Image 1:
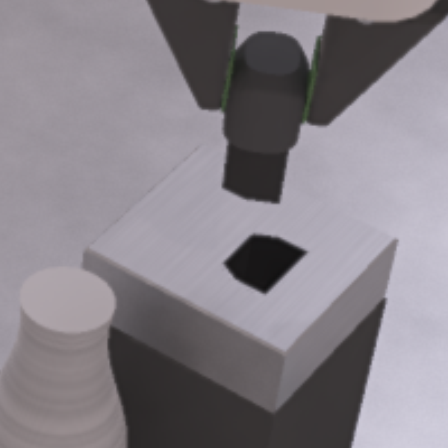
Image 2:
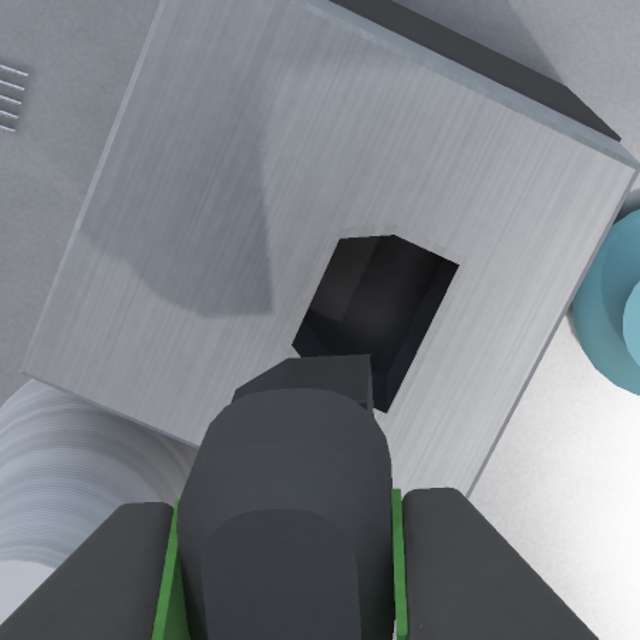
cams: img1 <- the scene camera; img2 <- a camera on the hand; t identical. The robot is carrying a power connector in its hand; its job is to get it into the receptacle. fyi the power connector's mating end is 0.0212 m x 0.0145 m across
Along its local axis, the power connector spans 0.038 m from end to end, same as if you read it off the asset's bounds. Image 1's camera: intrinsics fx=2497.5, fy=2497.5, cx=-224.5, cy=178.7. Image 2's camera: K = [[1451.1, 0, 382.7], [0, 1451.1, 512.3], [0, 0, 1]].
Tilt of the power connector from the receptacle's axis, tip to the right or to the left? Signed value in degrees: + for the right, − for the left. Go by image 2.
1

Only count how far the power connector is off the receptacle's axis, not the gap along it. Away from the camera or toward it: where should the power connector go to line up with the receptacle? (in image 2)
Toward it

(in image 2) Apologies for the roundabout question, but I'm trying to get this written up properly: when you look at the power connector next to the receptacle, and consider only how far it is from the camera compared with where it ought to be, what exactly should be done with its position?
Move it closer to the camera

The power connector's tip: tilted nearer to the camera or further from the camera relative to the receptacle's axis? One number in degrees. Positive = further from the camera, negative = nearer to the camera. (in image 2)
0

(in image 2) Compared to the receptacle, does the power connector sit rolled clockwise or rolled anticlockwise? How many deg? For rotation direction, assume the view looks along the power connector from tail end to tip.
28° anticlockwise

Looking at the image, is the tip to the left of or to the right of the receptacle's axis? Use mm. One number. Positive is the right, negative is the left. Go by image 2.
-5.8

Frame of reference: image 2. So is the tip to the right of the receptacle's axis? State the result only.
No
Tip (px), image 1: (252, 174)
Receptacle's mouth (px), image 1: (262, 260)
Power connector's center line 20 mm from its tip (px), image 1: (263, 111)
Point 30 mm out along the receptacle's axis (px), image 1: (279, 173)
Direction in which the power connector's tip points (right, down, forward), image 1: [0.00, 0.77, 0.64]
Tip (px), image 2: (308, 451)
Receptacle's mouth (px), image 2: (369, 316)
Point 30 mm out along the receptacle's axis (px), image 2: (367, 388)
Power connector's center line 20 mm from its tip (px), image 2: (296, 521)
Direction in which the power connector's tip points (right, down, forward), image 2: [0.01, -0.38, 0.93]
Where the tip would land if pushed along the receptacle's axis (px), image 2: (320, 362)
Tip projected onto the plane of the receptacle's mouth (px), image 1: (235, 271)
